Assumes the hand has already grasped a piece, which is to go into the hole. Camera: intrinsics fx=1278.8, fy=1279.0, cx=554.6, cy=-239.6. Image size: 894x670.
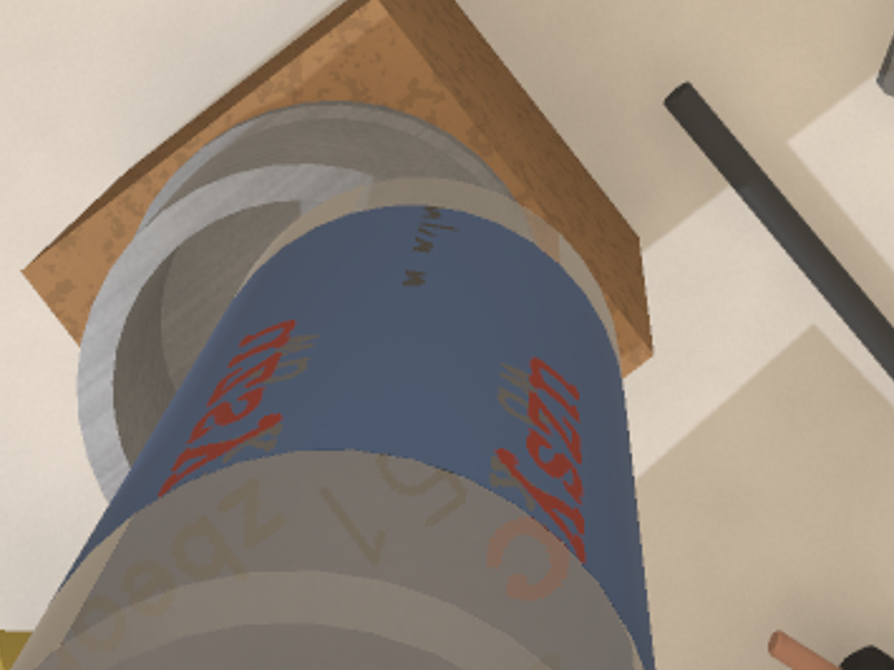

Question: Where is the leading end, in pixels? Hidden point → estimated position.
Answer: (421, 370)
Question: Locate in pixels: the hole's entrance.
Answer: (303, 391)
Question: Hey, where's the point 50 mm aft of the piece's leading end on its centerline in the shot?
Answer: (362, 642)
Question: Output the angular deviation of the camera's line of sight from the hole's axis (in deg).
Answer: 29.0 degrees
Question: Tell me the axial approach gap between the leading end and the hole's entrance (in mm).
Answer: 12.0 mm
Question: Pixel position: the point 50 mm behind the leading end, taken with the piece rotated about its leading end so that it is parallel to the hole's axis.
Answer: (352, 651)
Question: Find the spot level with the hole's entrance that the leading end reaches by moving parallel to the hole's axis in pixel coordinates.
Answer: (432, 327)
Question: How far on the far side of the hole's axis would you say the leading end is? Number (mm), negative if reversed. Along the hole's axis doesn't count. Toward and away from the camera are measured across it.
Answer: -14.0
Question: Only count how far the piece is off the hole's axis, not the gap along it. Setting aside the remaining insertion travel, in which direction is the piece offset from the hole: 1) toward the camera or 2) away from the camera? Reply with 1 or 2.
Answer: 1
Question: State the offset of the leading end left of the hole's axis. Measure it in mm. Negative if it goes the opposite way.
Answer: -13.8
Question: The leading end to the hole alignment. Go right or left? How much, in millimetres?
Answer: Left, 13.8 mm
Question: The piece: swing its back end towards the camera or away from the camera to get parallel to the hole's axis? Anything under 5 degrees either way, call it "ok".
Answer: ok
